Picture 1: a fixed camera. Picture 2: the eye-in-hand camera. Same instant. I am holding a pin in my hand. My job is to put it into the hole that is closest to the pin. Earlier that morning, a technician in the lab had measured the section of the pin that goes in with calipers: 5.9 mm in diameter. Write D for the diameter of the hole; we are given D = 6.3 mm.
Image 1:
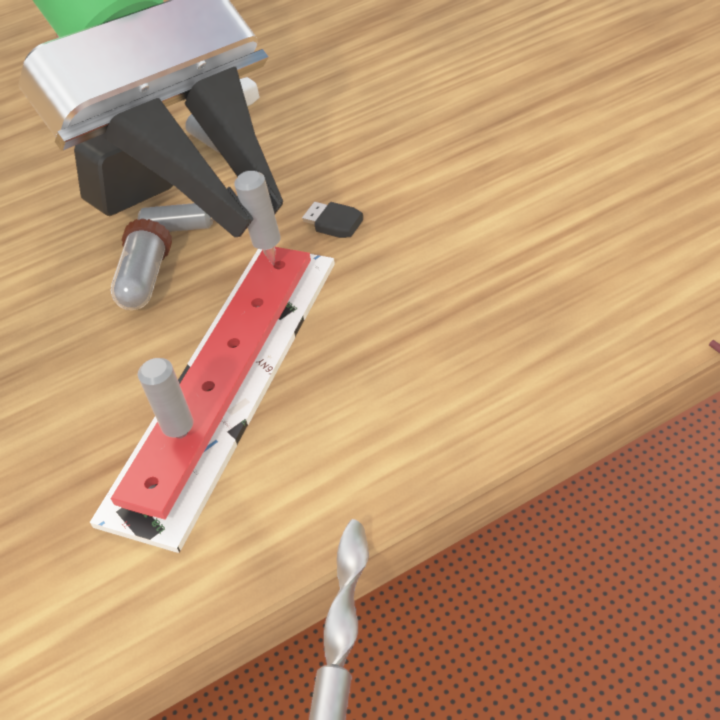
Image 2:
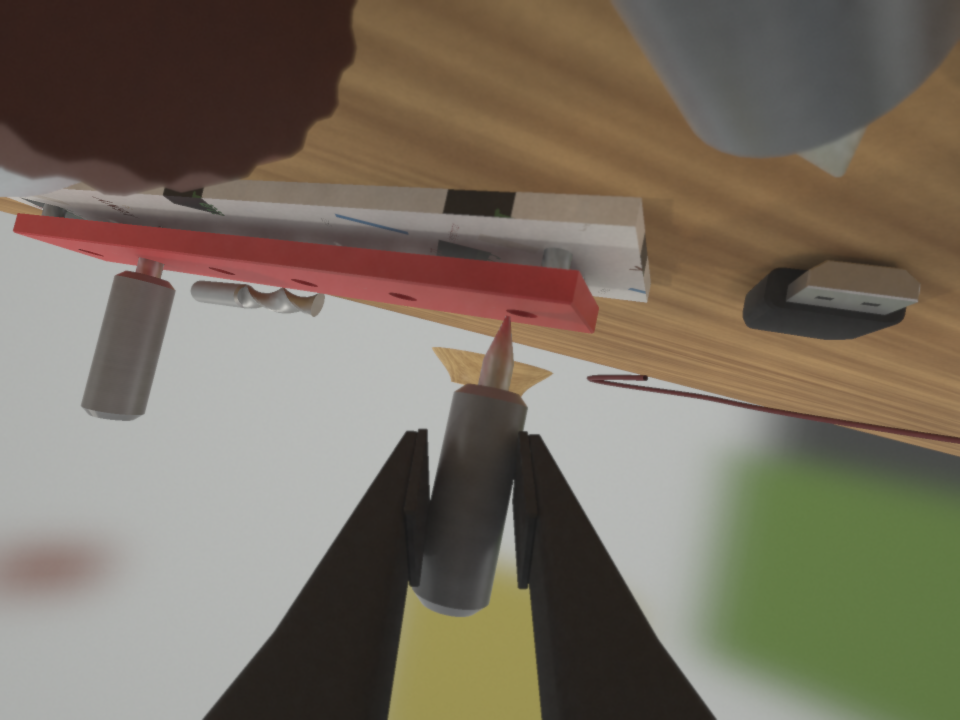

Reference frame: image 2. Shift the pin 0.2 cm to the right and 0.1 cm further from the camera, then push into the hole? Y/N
No. Tilt the pin's rear end 3° further from the camera, pivoting on its leading end. Then make that move, and push it straight in.
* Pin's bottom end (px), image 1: (273, 264)
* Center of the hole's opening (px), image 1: (279, 265)
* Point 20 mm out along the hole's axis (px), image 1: (272, 235)
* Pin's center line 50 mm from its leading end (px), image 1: (250, 184)
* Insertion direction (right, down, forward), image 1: [0.11, 0.65, 0.75]
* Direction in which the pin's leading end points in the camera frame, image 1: [0.15, 0.68, 0.72]
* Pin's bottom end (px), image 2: (508, 316)
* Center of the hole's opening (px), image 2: (521, 313)
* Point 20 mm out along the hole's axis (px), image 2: (500, 414)
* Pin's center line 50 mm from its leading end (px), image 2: (452, 583)
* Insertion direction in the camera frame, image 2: [0.21, -0.98, 0.06]
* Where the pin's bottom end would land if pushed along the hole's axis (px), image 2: (509, 309)
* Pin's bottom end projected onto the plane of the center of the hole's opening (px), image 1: (274, 266)
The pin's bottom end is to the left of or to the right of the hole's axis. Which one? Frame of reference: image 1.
Left
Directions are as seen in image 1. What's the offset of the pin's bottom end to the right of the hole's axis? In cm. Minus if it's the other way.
-0.3
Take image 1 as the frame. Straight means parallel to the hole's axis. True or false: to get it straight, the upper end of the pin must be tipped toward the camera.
True
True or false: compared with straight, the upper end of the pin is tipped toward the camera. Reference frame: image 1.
False
